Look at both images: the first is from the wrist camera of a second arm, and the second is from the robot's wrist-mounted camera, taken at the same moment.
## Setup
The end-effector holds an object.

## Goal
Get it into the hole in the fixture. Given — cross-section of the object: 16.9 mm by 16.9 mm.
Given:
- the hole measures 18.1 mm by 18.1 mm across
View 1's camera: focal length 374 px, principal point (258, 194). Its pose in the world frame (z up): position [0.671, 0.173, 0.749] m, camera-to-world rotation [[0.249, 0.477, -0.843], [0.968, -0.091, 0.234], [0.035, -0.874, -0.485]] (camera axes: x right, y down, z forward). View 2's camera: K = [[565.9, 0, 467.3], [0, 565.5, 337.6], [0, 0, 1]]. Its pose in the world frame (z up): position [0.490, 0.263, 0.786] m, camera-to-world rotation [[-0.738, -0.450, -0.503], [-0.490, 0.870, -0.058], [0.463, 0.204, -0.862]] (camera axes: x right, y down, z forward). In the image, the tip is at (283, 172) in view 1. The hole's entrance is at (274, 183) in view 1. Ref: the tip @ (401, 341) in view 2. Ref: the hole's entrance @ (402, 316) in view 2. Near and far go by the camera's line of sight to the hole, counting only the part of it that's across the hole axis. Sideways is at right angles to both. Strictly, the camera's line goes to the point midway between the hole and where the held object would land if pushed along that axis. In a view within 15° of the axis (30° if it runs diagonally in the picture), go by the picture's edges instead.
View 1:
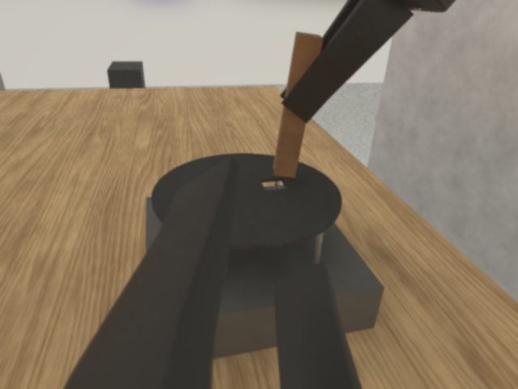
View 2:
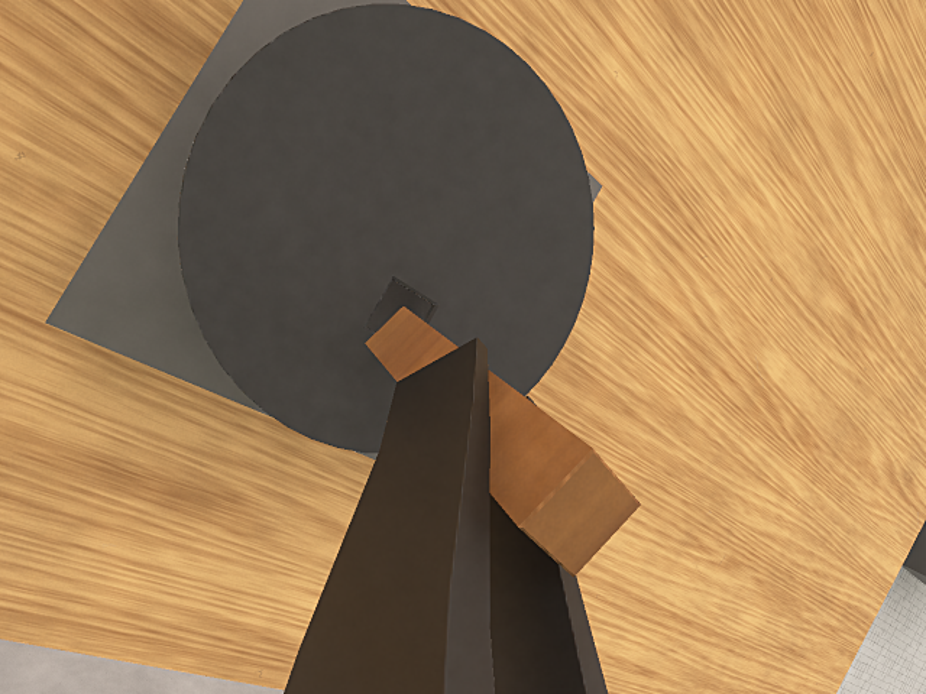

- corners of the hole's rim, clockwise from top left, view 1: (260, 179), (281, 177), (288, 187), (266, 189)
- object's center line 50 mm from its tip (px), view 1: (294, 111)
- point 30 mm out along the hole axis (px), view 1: (276, 148)
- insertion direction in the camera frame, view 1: [-0.03, 0.87, 0.48]
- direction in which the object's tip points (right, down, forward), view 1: [-0.13, 0.86, 0.49]
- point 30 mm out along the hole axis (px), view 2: (439, 333)
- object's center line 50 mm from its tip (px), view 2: (459, 397)
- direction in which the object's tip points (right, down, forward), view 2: [-0.39, -0.27, 0.88]
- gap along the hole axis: 9 mm
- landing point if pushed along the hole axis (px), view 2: (391, 335)
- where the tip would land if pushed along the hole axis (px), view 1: (282, 182)

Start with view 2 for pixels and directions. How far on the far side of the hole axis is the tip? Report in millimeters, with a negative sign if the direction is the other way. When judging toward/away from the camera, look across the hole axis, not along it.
0

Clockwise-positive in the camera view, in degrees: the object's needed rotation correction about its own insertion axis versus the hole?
-14.9°

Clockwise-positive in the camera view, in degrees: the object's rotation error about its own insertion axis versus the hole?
14.9°

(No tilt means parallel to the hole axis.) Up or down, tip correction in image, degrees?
Down 5.3°

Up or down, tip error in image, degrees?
Up 5.3°

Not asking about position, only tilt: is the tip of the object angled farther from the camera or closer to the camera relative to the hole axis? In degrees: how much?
farther, 2.2 degrees
